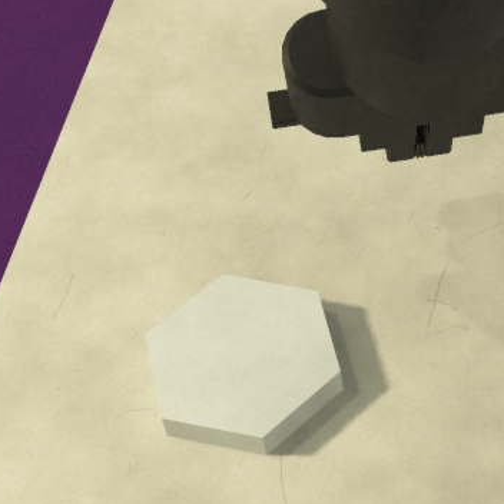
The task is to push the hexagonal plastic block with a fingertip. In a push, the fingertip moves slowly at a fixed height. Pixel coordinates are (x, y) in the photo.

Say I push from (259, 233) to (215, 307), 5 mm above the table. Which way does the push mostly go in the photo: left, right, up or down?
down

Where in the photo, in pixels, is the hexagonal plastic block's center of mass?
(244, 361)

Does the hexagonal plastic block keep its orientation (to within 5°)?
No.
